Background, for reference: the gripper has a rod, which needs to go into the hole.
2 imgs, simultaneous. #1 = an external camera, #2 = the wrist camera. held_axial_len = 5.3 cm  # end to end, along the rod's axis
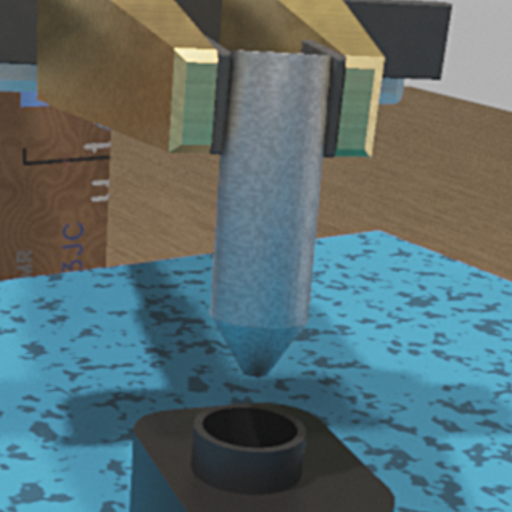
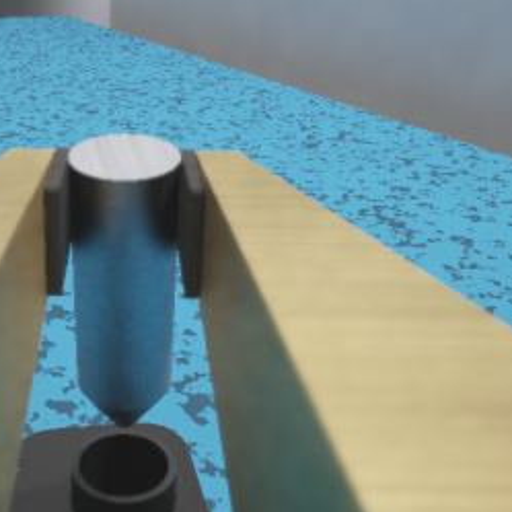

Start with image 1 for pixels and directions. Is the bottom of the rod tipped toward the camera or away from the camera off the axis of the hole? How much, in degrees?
Toward, 7°
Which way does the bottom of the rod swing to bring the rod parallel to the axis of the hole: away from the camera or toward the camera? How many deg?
Away, 7°
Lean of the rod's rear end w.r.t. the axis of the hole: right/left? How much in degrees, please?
Left, 1°
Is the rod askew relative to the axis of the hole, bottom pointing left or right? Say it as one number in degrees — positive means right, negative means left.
1
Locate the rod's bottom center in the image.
(255, 373)
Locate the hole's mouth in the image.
(250, 427)
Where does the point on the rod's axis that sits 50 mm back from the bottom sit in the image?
(277, 72)
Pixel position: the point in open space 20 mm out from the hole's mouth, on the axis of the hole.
(260, 320)
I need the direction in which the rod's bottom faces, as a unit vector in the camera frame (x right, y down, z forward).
[-0.05, 0.95, 0.32]
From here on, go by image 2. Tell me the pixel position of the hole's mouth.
(123, 463)
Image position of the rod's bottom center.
(124, 418)
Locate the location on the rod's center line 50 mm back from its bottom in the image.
(124, 173)
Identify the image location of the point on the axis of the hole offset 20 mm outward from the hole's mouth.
(125, 373)
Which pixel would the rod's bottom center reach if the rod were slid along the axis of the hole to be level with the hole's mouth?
(123, 463)
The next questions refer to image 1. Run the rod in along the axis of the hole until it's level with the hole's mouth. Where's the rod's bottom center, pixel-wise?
(249, 426)
